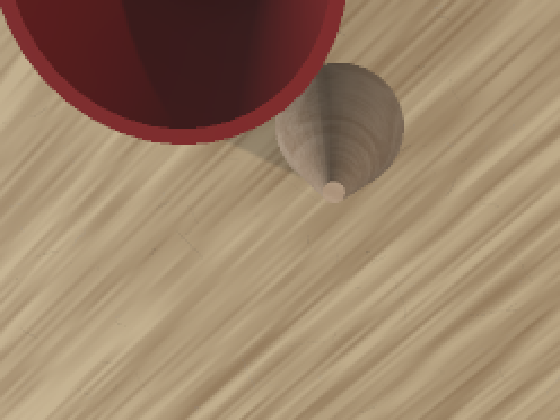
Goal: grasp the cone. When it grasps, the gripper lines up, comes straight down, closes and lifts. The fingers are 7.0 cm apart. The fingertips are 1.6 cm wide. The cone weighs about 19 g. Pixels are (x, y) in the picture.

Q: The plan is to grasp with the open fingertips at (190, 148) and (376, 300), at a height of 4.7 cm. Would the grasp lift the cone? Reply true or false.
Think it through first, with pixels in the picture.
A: Way in: clear.
Between the pads: nothing. They close 0.6 cm to the side of it.
Answer: false
